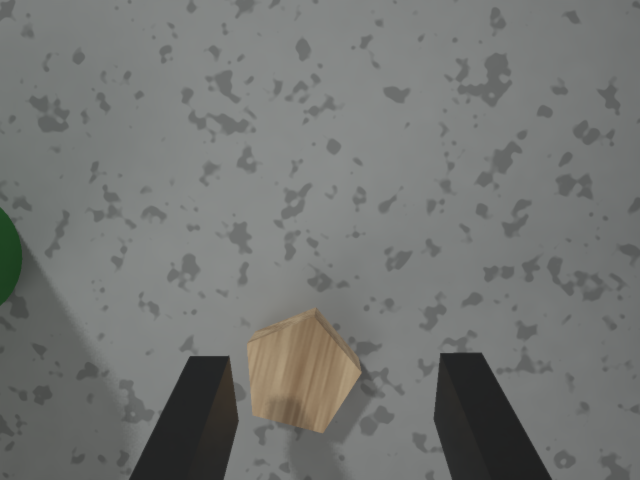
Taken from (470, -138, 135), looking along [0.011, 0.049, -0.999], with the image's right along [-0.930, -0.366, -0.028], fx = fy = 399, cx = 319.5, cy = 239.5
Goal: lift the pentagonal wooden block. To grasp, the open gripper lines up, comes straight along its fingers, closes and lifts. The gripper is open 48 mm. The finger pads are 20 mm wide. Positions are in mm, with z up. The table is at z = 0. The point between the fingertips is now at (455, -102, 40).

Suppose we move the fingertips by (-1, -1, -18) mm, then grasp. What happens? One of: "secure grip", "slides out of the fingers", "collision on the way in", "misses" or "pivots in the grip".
misses
